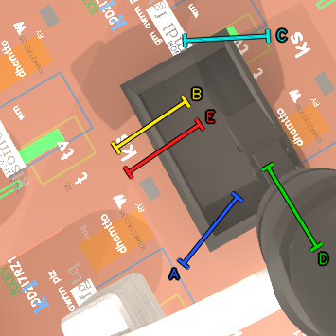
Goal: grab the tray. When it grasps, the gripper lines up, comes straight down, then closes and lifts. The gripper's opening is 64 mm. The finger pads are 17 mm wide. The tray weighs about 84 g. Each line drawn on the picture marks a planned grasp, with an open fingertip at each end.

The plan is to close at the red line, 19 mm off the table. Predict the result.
It's held firmly, and lifts cleanly.
